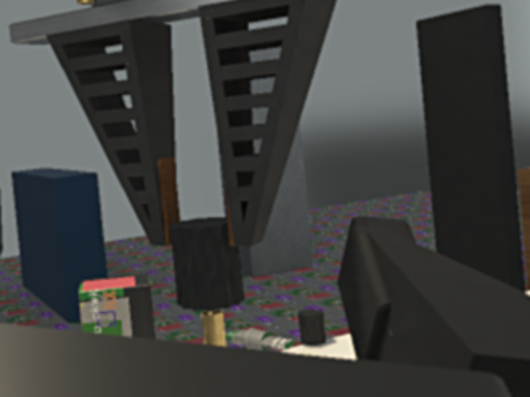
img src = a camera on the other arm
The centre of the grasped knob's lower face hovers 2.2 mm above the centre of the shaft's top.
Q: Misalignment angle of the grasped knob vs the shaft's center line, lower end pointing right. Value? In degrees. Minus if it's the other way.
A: 0.2
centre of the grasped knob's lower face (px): (211, 301)
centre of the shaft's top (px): (211, 309)
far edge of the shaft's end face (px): (211, 307)
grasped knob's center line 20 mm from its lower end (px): (203, 227)
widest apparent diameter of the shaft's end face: 16 px
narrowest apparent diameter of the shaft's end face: 4 px
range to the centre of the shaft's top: 20.2 cm
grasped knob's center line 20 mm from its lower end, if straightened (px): (203, 227)
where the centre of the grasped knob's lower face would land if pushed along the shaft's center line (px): (211, 309)
